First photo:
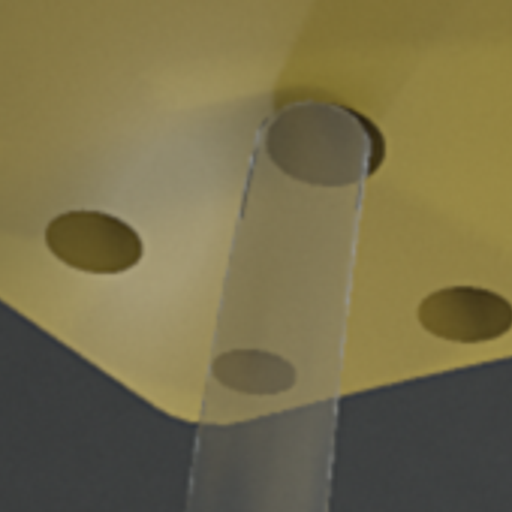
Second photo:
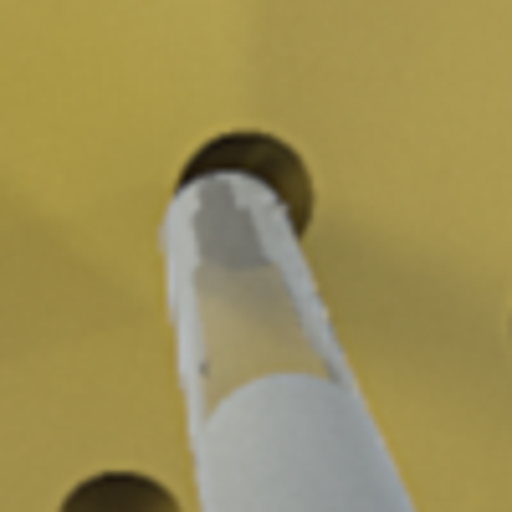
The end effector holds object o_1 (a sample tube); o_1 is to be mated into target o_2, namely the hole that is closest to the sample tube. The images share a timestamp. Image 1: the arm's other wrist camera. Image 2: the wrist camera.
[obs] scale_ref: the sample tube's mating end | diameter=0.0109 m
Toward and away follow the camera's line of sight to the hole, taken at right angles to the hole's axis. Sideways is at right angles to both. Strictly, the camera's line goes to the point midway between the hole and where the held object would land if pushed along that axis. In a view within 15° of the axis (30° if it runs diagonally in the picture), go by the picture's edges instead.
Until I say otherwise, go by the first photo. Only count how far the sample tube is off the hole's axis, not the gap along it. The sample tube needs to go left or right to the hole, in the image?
Right
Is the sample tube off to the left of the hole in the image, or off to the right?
It's off to the left.
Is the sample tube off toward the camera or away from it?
toward
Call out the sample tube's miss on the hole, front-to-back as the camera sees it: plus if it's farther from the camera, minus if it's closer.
-3 mm
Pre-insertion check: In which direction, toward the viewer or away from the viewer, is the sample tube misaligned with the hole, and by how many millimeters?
Toward the viewer, 3 mm
